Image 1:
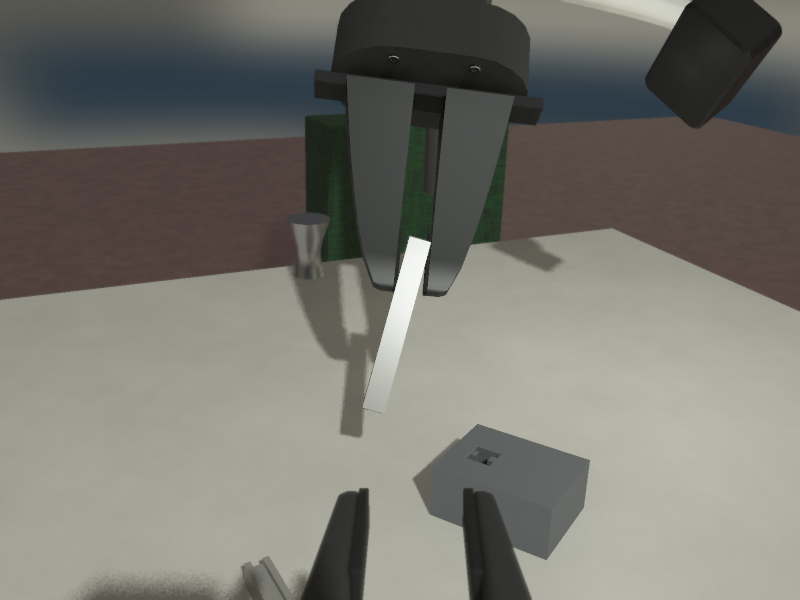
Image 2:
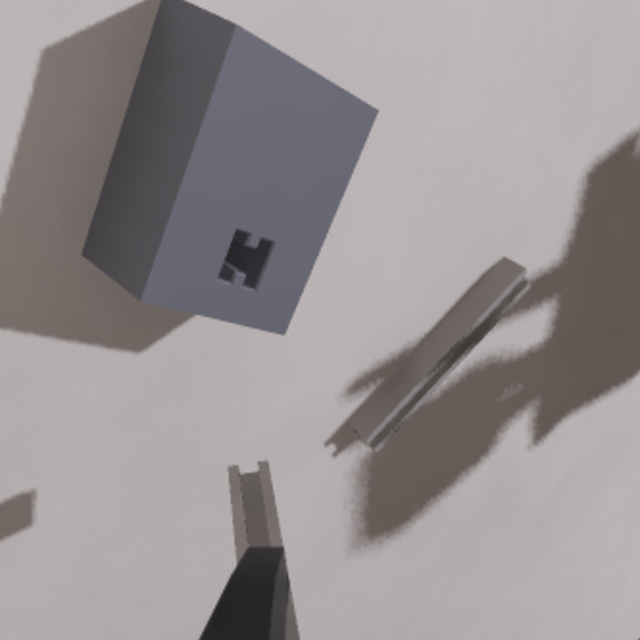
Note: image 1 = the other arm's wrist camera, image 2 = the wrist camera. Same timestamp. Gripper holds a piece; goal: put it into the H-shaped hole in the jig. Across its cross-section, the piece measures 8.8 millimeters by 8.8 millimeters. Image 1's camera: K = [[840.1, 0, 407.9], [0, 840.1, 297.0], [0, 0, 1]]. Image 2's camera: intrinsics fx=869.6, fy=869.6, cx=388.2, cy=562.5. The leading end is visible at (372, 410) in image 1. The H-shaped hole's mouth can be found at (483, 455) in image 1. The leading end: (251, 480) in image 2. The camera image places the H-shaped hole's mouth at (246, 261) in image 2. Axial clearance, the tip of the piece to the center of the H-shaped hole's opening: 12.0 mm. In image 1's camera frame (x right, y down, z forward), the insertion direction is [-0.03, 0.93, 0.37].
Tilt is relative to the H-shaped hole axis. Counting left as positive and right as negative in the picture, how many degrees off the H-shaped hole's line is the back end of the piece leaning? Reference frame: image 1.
-12.2°
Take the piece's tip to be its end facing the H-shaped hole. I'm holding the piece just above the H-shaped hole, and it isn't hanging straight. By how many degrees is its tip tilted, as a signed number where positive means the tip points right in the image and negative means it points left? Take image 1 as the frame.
-12.2°
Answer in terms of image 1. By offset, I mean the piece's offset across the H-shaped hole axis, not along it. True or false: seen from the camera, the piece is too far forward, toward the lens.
False
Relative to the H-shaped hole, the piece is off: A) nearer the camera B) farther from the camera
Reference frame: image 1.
B
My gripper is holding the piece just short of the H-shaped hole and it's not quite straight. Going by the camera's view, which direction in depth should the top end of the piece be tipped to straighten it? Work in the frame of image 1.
Toward the camera
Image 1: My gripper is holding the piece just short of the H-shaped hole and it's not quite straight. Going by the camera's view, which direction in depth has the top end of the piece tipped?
Away from the camera
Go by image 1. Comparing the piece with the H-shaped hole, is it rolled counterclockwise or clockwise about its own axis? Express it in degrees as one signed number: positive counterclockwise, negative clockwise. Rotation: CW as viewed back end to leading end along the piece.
32.0
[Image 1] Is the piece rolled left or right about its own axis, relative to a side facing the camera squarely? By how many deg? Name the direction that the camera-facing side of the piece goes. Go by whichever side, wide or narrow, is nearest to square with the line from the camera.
2.5° right
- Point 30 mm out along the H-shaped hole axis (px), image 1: (488, 385)
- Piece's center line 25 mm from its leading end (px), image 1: (389, 349)
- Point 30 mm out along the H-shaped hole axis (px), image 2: (344, 327)
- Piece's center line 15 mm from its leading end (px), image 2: (255, 514)
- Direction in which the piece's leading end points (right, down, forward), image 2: [-0.19, -0.55, 0.82]
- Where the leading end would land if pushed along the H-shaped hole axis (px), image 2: (219, 453)
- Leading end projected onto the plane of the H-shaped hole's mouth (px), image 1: (372, 437)
